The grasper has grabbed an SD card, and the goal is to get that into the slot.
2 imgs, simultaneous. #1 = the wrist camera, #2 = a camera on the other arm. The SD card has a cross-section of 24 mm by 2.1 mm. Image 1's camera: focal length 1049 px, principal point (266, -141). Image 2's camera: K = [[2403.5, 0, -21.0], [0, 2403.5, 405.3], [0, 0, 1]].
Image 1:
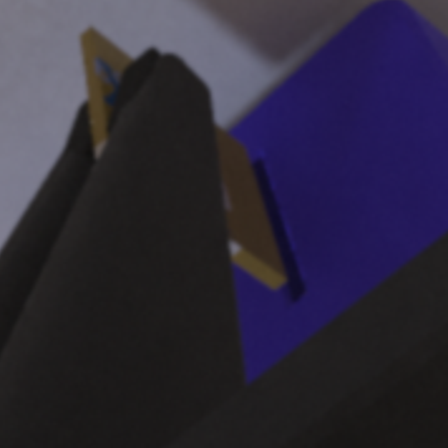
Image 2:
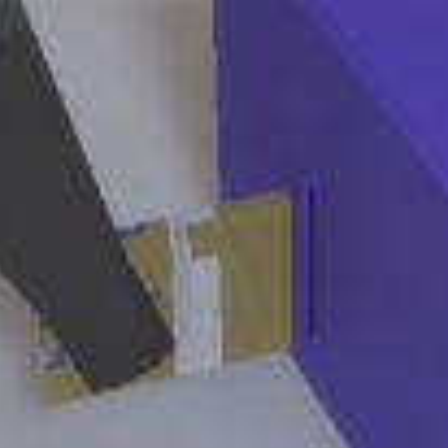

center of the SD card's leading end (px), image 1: (259, 213)
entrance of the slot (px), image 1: (273, 222)
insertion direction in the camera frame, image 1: [0.66, 0.57, 0.48]
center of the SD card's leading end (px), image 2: (288, 270)
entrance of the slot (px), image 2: (308, 264)
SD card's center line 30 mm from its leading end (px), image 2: (52, 327)
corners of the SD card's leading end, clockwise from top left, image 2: (285, 189), (290, 199), (292, 348), (286, 337)
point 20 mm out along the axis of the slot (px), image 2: (156, 308)
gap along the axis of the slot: 2.7 mm
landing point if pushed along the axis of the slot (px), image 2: (308, 265)
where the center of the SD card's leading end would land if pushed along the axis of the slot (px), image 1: (273, 221)
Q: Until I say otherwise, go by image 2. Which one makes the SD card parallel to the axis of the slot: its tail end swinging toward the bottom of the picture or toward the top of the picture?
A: down
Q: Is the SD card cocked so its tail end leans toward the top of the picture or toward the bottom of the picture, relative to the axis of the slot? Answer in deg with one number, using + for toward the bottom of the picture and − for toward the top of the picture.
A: -3
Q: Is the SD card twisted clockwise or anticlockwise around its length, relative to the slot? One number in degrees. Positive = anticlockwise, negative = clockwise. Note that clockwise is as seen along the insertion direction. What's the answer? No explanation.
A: 0
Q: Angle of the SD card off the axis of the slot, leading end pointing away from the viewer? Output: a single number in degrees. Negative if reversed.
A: -3
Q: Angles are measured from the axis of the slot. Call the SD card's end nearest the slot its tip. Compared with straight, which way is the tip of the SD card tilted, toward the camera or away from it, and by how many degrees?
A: Toward the camera, 3°
